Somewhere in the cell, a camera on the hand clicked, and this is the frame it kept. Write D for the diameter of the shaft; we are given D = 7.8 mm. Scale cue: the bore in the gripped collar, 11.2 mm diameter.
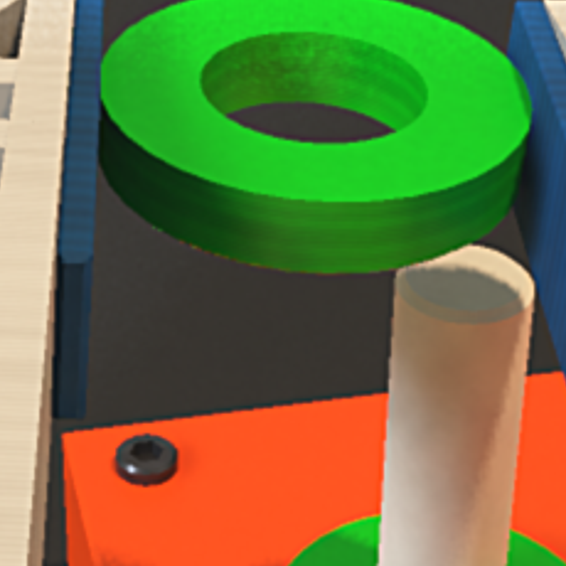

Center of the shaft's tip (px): (465, 276)
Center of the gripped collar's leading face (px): (306, 157)
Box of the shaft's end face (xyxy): [405, 244, 525, 310]
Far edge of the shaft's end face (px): (465, 244)
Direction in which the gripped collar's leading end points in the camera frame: [-0.02, 0.85, 0.52]
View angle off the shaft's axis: 56°
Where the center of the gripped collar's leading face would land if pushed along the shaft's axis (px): (300, 369)
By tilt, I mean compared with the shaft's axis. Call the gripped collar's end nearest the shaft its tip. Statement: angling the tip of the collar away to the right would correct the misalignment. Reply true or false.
true
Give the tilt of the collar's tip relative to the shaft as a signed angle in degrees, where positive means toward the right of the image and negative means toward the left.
-3°
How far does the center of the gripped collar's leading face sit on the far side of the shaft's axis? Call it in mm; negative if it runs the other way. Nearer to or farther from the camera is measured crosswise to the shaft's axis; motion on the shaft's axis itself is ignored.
-10.0
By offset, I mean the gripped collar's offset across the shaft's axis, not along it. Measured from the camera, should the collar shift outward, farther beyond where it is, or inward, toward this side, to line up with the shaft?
Outward
